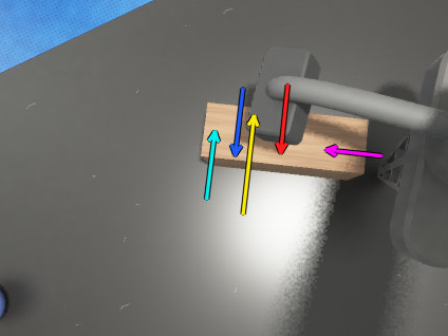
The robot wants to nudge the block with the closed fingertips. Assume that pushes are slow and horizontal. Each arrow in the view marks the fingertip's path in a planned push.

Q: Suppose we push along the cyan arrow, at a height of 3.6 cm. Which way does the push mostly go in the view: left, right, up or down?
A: up

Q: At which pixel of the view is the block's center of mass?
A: (282, 144)

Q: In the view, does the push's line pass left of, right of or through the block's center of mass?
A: Left of it

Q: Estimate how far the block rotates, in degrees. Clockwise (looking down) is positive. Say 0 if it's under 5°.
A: 21
